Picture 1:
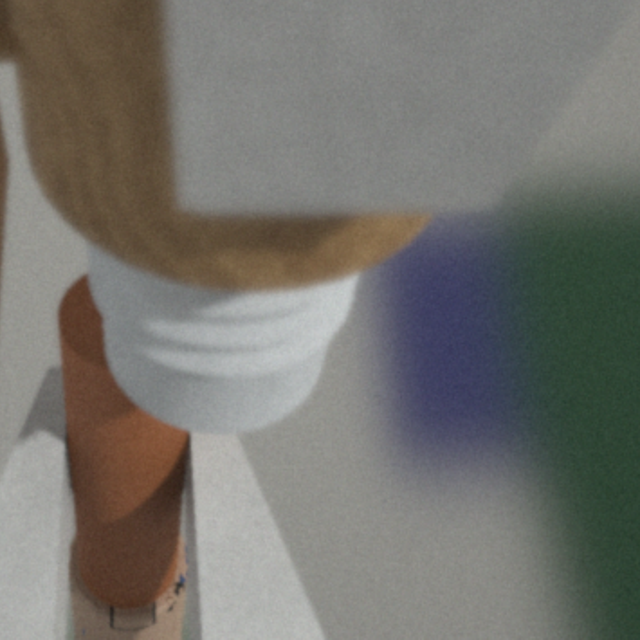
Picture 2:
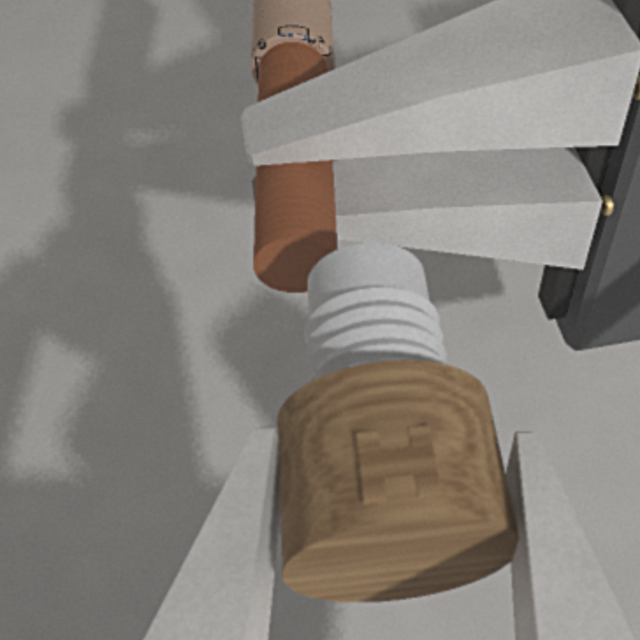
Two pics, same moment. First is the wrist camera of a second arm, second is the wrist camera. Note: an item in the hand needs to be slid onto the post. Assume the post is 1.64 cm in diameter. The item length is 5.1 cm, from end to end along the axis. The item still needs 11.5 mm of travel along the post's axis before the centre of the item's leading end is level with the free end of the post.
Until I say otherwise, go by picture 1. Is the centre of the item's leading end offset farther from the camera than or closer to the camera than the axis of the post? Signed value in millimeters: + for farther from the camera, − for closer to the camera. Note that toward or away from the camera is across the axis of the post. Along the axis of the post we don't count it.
-12.3

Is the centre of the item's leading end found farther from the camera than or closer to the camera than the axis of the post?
closer

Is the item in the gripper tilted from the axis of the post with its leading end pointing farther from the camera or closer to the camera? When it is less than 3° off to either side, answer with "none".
none

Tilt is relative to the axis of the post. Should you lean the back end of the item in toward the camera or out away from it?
away
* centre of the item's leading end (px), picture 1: (213, 339)
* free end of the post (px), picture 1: (127, 313)
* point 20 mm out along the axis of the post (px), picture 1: (127, 184)
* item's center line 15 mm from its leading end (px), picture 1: (222, 232)
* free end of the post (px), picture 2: (296, 266)
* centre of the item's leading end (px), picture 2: (366, 280)
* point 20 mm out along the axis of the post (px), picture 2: (297, 351)
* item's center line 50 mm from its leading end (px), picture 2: (402, 554)
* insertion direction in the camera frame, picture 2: [-0.09, -0.77, 0.63]
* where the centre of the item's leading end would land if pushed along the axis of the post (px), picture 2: (362, 233)
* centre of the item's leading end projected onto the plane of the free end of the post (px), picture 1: (205, 408)
